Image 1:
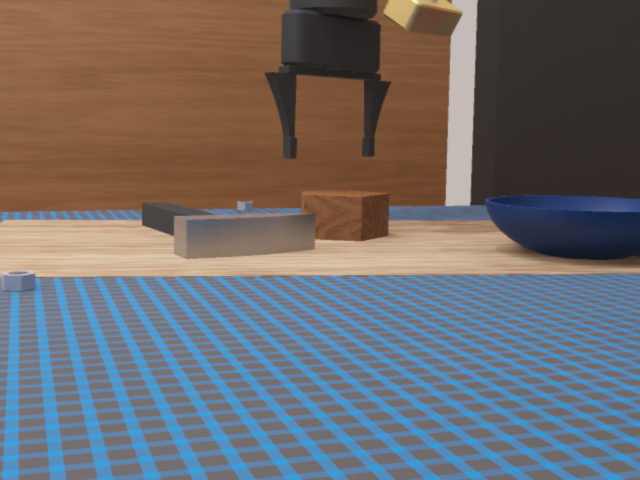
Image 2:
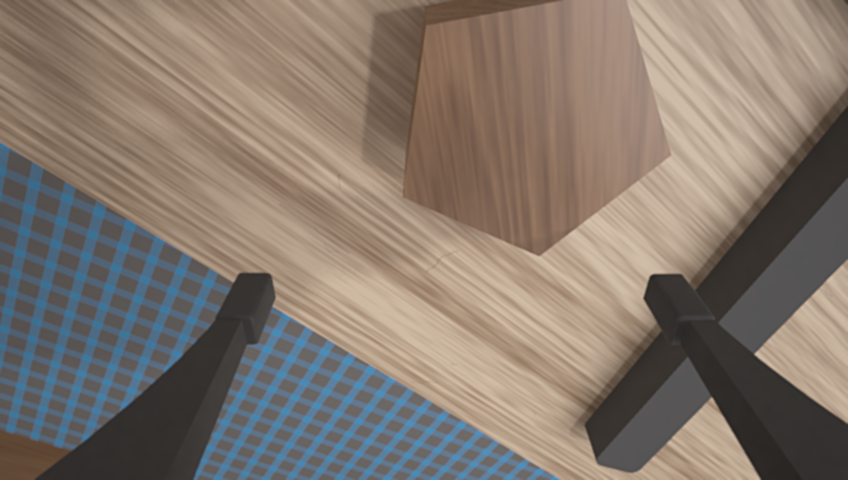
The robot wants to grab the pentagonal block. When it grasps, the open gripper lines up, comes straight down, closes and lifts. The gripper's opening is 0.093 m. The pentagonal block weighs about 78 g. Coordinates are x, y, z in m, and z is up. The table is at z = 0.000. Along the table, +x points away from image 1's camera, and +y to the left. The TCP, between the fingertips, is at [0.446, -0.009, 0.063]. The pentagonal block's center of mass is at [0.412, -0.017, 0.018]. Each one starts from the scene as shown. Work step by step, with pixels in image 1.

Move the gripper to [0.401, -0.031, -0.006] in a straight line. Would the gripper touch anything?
Path of the gripper's tip: [330, 157] to [358, 245]
Height above the table: 0.063 m to -0.006 m
After 0.036 m, a finger hits the pentagonal block at [306, 195].
Answer: Yes.

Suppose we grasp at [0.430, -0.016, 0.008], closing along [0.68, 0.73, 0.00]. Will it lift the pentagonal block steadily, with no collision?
Open fingertips: [299, 219] and [381, 228]
Their height above the table: 0.008 m
Way in: clear.
The fingers overlap it by 0.027 m from their tips.
Width at the pads: 0.059 m
Once gripped, the pads press on it about 20° from head-on.
Weight: about 78 g
Center of mass: [341, 214], 0.012 m horizontally from the middle of where it's gripped
The pads can hold that.
Answer: Yes

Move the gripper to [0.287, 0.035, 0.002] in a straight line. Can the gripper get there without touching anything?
Path of the gripper's tip: [330, 157] to [268, 252]
Height above the table: 0.063 m to 0.002 m
After 0.082 m, a finger hits the pentagonal block at [348, 194].
Answer: No.

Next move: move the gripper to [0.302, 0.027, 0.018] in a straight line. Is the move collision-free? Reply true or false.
Path of the gripper's tip: [330, 157] to [280, 227]
Height above the table: 0.063 m to 0.018 m
After 0.097 m, a finger hits the pentagonal block at [346, 195].
Answer: false

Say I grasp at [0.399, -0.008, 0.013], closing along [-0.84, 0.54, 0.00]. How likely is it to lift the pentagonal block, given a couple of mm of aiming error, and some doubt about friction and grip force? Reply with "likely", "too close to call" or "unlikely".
Open fingertips: [298, 225] and [358, 216]
Their height above the table: 0.013 m
Way in: a finger hits the pentagonal block at [364, 191].
Answer: unlikely

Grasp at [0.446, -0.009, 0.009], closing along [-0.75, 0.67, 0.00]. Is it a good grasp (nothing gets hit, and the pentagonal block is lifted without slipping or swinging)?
Open fingertips: [292, 224] and [363, 217]
Their height above the table: 0.009 m
Way in: clear.
The fingers overlap it by 0.026 m from their tips.
They only catch its edge, so the first finger pushes it aside.
Answer: No
